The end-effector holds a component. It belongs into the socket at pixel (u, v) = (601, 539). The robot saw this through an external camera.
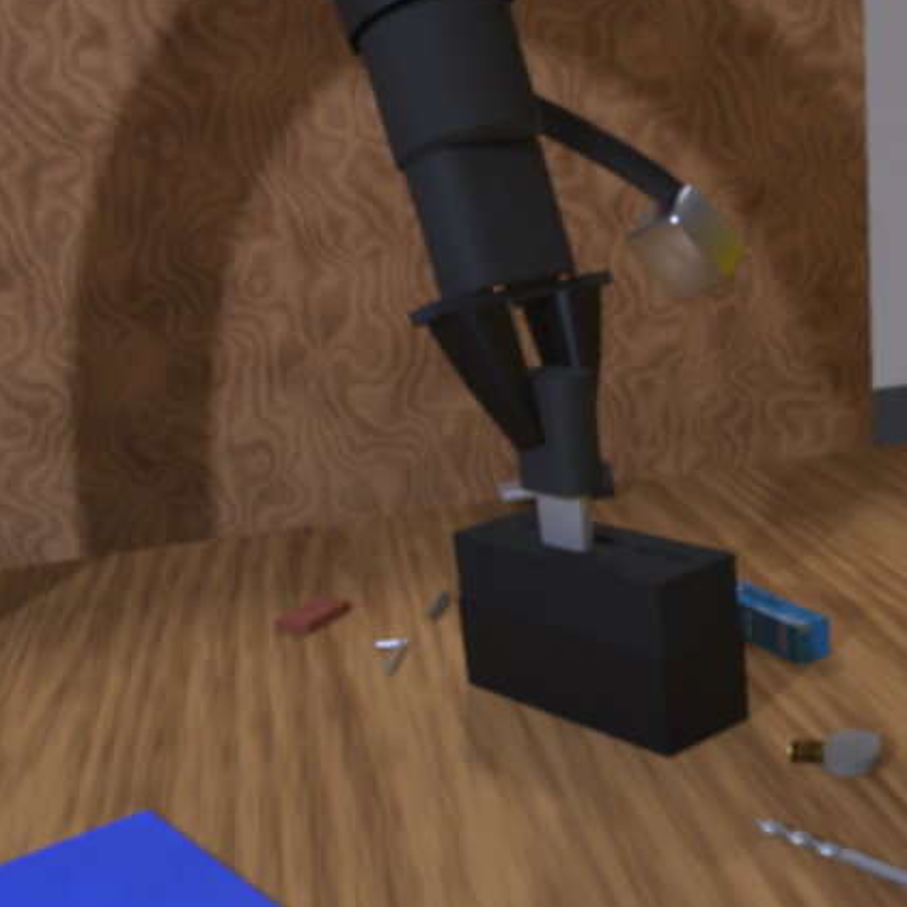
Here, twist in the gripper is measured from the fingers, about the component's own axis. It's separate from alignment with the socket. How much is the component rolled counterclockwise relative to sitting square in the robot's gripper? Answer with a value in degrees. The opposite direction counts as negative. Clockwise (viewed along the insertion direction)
0

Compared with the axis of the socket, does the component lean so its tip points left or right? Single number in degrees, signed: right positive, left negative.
0

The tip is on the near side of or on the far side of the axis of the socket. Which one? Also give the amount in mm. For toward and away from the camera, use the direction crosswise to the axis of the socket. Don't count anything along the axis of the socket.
Hard to tell from this view: probably between 13.0 mm to the near side and 1.0 mm to the far side. A closer look or another angle would help.
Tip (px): (567, 545)
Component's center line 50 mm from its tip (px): (555, 429)
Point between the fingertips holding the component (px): (556, 440)
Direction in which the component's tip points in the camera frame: [0.07, 0.93, 0.36]
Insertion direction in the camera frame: [0.07, 0.93, 0.36]

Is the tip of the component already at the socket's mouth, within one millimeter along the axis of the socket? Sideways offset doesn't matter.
Yes
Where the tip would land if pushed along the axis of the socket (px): (567, 545)
